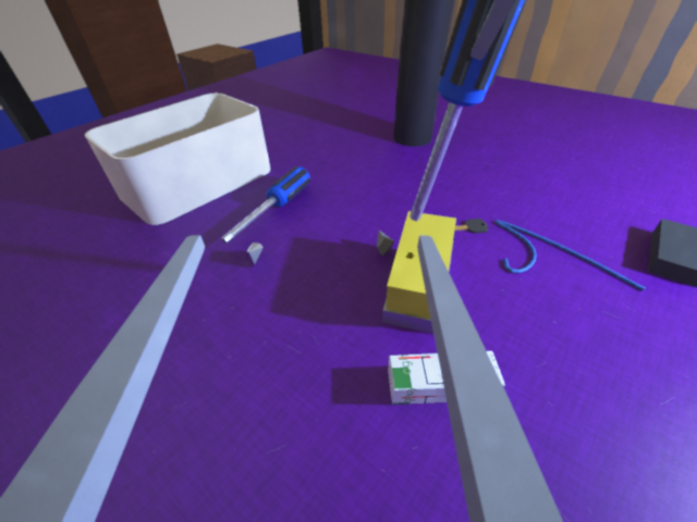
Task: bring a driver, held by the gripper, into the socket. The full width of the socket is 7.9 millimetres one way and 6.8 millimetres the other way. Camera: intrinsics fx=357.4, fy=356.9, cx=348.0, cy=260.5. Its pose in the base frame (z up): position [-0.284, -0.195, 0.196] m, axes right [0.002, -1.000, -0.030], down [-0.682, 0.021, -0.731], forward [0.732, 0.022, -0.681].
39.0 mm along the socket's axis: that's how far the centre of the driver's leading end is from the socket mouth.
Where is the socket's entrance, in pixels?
[409, 255]
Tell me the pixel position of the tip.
[414, 218]
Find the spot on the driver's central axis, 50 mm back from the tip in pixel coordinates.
[438, 153]
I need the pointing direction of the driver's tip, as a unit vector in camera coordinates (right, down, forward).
[-0.16, 0.70, 0.70]
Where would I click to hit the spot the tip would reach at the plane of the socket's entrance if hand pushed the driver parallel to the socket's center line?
[410, 256]
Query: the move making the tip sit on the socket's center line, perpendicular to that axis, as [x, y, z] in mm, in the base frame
[0.7, 0.5, 0.0]
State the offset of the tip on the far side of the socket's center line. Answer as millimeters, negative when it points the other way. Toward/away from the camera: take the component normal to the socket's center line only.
-0.5
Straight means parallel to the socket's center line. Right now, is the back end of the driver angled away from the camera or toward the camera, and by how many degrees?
Away from the camera, 5 degrees
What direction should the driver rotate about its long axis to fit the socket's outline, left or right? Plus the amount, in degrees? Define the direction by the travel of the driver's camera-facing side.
Hard to tell from this view: somewhere between 14 deg left and 22 deg right. I'd look again from closer, or from another side.
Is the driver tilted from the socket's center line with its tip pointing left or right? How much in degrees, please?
Left, 11 deg
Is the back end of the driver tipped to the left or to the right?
right
